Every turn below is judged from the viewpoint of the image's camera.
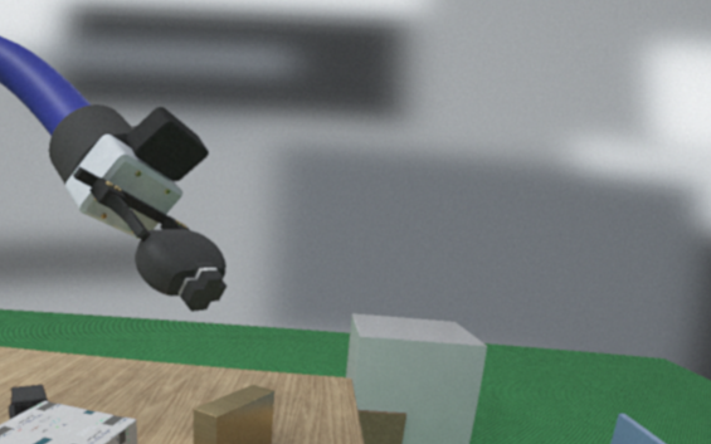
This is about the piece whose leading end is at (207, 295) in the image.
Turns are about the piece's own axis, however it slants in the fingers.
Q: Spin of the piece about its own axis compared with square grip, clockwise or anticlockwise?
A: anticlockwise
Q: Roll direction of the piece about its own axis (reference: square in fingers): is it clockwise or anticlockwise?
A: anticlockwise
